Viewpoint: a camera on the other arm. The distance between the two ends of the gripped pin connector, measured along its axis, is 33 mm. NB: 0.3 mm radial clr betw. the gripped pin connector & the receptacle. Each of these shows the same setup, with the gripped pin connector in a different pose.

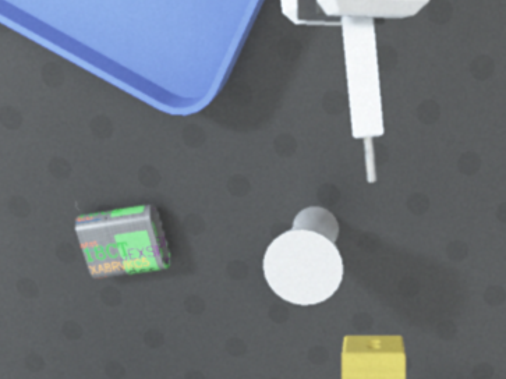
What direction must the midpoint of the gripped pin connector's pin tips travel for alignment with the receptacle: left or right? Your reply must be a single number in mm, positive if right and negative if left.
0

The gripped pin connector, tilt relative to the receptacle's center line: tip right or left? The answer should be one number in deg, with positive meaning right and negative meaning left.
5

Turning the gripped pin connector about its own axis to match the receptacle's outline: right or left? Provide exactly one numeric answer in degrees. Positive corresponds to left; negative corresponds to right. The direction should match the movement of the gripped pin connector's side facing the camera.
1

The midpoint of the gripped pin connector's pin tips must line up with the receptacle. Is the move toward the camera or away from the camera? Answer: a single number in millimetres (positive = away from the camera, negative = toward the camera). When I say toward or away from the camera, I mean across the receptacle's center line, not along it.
3

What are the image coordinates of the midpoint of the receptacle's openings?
(373, 344)

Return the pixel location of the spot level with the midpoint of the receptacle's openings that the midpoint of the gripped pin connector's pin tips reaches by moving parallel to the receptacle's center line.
(372, 348)

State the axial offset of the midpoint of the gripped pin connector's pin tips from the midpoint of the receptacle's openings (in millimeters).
28 mm

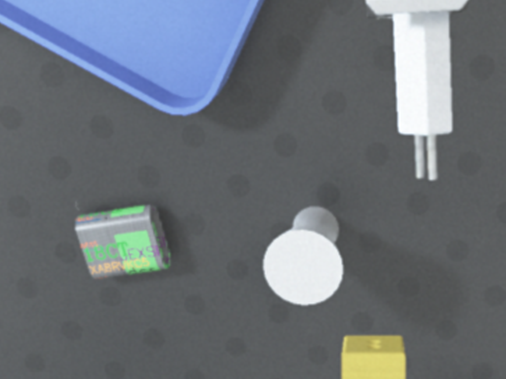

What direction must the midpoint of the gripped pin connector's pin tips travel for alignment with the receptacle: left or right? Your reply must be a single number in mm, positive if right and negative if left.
-9

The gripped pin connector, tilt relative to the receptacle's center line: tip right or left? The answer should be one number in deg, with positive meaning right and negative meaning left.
3

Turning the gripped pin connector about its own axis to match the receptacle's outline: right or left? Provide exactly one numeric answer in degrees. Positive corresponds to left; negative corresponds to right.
31

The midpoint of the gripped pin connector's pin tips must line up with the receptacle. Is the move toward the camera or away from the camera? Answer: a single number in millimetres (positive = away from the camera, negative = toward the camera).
4

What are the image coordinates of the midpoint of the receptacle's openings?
(373, 344)

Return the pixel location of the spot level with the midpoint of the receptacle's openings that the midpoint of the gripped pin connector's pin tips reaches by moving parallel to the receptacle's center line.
(424, 350)

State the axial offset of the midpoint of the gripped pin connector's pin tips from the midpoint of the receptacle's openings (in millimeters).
28 mm

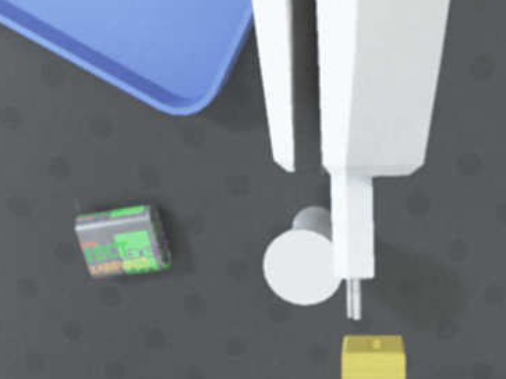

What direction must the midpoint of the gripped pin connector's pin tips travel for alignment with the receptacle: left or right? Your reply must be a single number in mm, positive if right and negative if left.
3

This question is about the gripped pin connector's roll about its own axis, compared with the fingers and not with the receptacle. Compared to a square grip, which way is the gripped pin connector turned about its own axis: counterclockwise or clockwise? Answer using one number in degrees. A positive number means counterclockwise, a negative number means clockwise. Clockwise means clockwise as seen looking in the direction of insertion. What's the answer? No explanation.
-14

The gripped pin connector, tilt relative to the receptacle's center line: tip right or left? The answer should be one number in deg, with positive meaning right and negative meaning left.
1

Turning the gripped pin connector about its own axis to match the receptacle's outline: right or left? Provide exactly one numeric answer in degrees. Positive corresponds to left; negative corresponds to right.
19

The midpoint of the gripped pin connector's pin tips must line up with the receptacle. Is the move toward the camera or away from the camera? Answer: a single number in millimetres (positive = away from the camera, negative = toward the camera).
-2

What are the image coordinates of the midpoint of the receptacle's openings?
(373, 344)

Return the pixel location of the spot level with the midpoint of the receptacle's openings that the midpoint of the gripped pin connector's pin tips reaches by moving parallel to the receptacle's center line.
(354, 342)

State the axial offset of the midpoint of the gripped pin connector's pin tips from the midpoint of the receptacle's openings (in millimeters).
4 mm

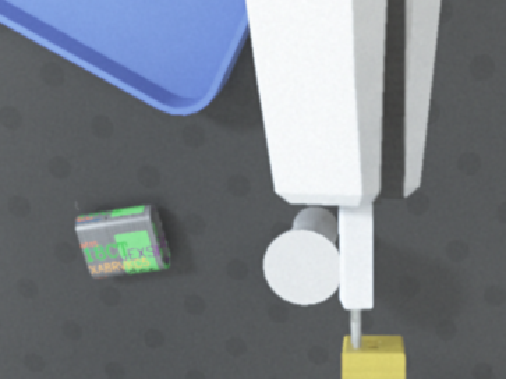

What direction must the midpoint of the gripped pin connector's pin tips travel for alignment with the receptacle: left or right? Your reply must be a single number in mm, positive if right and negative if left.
3

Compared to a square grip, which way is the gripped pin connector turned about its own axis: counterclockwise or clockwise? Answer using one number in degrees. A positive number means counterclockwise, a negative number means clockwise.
31

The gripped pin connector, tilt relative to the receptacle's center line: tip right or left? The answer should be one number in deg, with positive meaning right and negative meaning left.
0

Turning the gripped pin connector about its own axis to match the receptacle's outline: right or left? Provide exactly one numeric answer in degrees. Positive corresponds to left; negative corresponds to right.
7

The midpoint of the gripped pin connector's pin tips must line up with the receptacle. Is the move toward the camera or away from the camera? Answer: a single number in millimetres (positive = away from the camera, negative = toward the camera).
1

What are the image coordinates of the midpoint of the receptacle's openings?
(373, 344)

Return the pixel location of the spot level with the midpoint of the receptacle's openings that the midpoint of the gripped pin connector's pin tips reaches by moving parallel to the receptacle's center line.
(356, 345)

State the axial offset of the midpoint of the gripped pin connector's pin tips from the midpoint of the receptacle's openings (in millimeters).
0 mm

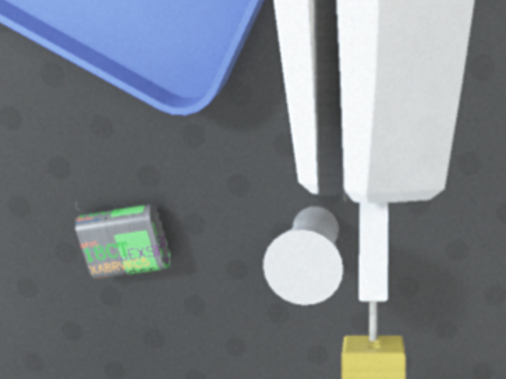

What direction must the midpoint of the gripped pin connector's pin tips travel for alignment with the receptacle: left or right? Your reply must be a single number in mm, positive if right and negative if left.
0

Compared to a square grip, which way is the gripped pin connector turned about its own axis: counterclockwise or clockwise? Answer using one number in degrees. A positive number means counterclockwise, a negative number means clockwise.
-32

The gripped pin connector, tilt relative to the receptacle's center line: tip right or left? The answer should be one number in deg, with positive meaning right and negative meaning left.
0

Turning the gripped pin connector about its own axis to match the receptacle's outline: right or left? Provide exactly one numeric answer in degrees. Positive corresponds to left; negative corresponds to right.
-1

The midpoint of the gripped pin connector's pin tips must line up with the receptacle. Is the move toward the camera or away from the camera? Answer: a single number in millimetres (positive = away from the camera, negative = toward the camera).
-3

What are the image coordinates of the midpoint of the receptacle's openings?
(373, 344)

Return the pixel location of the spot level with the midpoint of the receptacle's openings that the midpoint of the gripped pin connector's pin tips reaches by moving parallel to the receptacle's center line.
(373, 340)

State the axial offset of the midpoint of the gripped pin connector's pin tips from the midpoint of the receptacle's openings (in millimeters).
0 mm
